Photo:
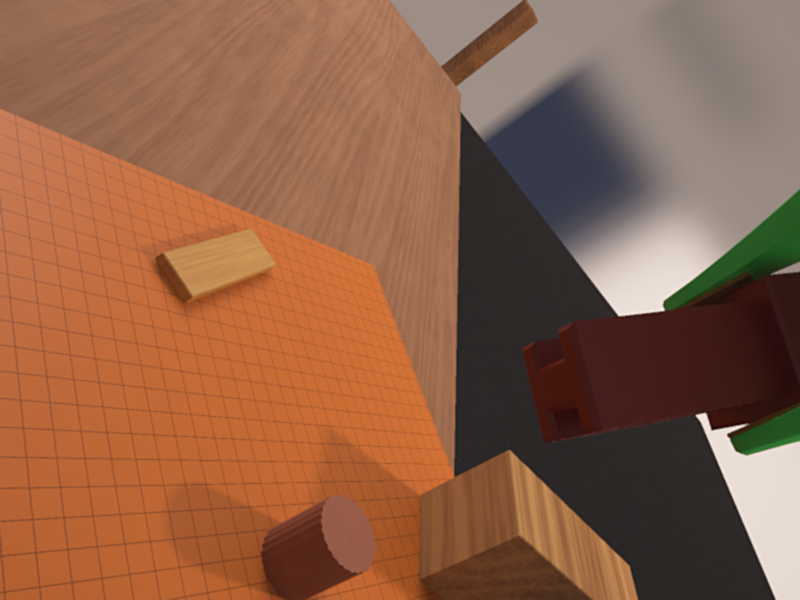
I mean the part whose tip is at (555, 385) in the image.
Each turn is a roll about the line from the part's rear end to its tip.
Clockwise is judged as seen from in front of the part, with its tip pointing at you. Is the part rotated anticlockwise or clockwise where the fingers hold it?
clockwise
